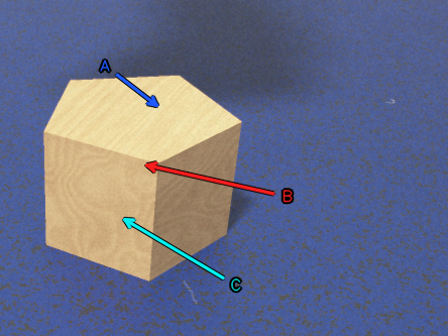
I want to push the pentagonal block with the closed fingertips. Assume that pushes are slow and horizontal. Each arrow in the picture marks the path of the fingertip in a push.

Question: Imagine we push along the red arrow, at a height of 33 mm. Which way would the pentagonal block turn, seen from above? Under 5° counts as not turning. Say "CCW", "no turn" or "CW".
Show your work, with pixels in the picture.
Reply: The push goes from [273, 193] to [147, 165].
In the picture, it goes mostly left.
The center of mass is at [134, 169]. Projected to the push's height, it's at [136, 138].
The push's line passes below the center of mass.
Pushing left, below the center of mass, turns it clockwise.
Answer: CW
